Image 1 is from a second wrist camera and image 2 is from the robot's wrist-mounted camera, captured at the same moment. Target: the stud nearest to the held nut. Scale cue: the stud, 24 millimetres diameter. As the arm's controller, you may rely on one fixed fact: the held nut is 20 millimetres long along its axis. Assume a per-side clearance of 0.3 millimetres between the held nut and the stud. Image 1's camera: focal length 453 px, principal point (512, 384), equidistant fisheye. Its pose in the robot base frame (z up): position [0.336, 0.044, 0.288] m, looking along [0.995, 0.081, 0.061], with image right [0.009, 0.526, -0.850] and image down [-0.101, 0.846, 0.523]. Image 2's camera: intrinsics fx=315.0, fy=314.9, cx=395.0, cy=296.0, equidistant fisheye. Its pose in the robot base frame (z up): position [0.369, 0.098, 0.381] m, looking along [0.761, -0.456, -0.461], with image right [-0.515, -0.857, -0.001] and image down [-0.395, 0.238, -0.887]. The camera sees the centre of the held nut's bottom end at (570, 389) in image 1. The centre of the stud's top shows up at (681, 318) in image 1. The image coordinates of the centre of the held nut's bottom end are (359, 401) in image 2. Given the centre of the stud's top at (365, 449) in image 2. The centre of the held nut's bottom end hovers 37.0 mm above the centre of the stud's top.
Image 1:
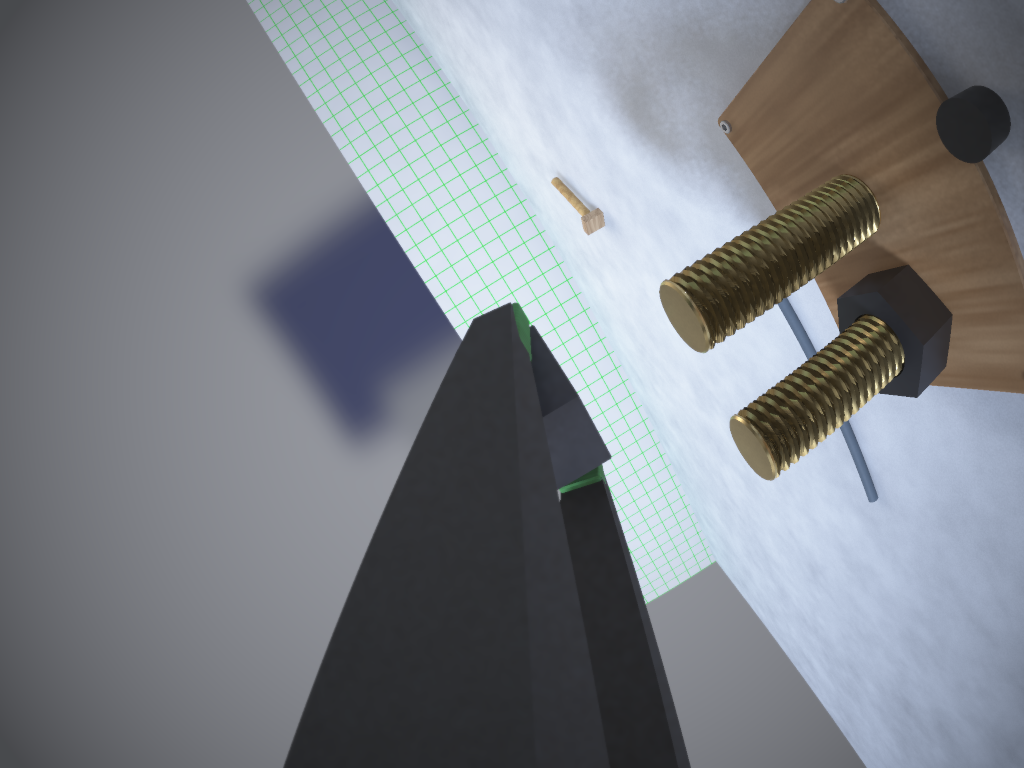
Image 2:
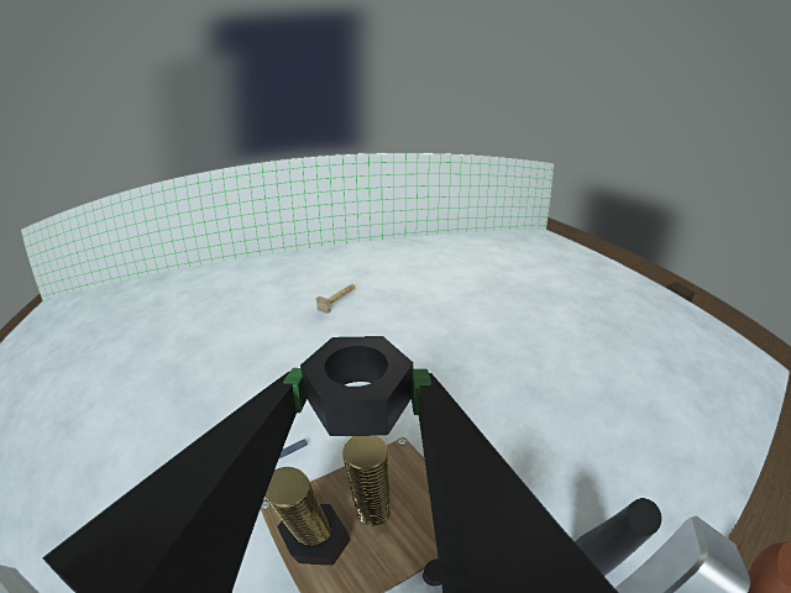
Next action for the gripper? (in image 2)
It's lined up and straight, so guide it straight on.
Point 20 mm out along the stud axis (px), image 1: (623, 356)
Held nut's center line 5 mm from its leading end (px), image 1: (554, 398)
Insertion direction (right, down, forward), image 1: [0.85, -0.52, -0.06]
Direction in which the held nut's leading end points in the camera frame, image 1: [0.86, -0.51, -0.06]
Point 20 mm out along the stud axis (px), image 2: (362, 425)
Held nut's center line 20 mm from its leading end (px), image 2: (356, 365)
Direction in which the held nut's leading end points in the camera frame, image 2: [-0.01, 0.89, 0.45]
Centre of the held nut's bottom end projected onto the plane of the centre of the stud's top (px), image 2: (365, 450)
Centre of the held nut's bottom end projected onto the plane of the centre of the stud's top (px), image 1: (682, 319)
